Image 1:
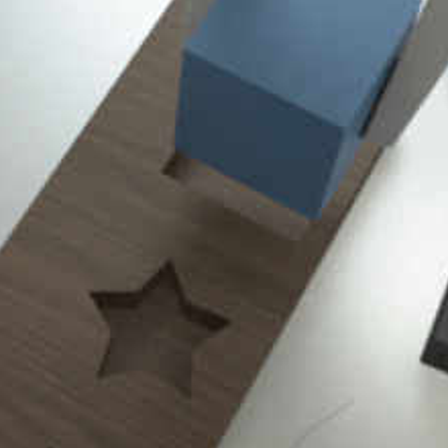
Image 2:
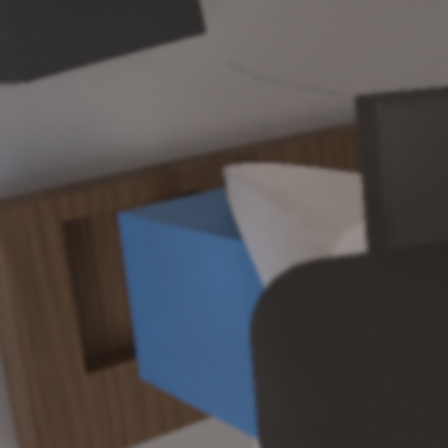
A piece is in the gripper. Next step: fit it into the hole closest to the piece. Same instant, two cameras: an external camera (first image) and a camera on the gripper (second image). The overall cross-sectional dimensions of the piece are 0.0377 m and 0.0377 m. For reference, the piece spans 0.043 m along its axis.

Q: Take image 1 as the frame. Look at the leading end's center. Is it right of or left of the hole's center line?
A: Right
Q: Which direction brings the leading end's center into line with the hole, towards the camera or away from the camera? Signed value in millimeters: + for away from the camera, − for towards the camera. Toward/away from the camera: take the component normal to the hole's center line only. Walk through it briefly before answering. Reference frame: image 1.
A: Image 1: leading end at (280, 124), hole at (264, 149)
Image 2: leading end at (201, 277), hole at (143, 280)
Let g be the gap along the axis, d the offset away from image 1's camera, and s the offset to the right in image 1
s ≈ 2.6 mm
In image 1 it looks 6.5 mm out along the axis: 0.49 g + 0.87 d - 0.01 s = 6.5
In image 2 it looks 12.2 mm out along the axis: 0.53 g - 0.58 d - 0.62 s = 12.2
Solving: g = 21.2 mm, d = -4.4 mm
So: 4.4
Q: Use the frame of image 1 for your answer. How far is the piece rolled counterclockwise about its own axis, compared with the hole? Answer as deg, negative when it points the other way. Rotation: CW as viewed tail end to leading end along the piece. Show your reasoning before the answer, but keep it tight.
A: Across its leading end, its midline runs from (211, 89) to (352, 160)
Matched to the hole, that would run from (211, 90) to (352, 160)
So it's rolled about 1° clockwise
So: -1
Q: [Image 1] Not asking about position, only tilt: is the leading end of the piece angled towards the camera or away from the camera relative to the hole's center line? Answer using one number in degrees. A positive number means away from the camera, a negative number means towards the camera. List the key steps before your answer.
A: Leading end at (280, 124)
30 mm back along its center line: (297, 56)
If it were straight, that would be at (296, 56)
The difference has a component of 0.0 px towards the camera
At about 3.82 px/mm, that's 0.0 / 3.82 = 0.0 mm
Its tail end leans asin(0.0 / 30) = 0° that way
So: 0
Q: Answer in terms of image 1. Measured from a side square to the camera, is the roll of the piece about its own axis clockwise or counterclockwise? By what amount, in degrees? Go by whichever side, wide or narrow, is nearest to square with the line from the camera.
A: Clockwise, 16°
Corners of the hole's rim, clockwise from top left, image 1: (232, 60), (365, 125), (298, 243), (160, 172)
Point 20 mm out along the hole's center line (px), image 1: (273, 109)
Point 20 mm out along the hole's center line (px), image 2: (187, 295)
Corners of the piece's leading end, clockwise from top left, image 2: (118, 213), (259, 180), (273, 332), (140, 377)
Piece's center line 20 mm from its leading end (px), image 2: (254, 293)
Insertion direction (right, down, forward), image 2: [-0.46, -0.16, 0.87]
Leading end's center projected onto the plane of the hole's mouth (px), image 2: (154, 262)
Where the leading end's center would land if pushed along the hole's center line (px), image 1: (270, 166)
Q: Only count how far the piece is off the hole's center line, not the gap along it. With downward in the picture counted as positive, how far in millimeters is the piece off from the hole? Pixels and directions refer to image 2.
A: -5.1 mm
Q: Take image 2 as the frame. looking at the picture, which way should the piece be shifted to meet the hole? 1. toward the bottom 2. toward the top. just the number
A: 1
